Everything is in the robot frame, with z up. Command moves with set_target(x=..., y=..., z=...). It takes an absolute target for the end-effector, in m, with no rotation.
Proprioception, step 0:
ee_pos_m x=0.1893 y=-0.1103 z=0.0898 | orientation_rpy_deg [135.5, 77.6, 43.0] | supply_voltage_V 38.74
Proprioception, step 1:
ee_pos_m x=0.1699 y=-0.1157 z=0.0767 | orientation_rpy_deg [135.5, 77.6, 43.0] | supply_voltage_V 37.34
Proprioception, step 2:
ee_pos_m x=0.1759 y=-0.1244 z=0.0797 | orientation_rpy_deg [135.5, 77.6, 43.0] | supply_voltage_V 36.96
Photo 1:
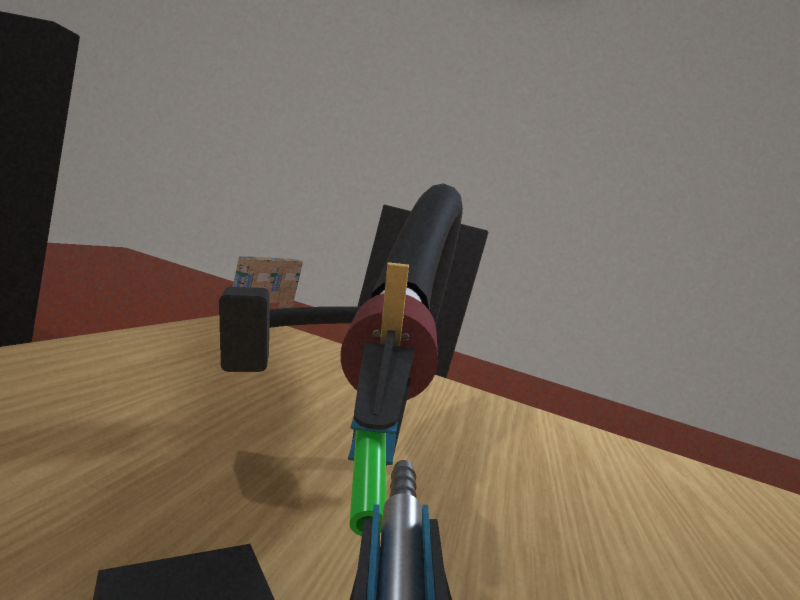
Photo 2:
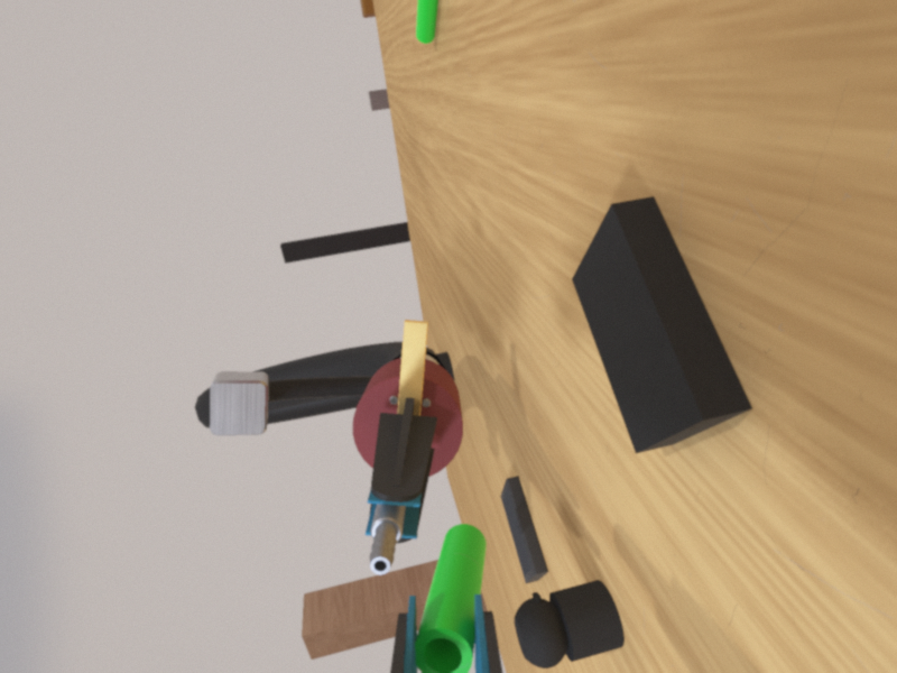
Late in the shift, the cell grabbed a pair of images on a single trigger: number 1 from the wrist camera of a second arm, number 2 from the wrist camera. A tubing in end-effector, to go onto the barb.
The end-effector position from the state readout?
x=0.1759 y=-0.1244 z=0.0797

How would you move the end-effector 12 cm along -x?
set_target(x=0.0559, y=-0.1244, z=0.0797)
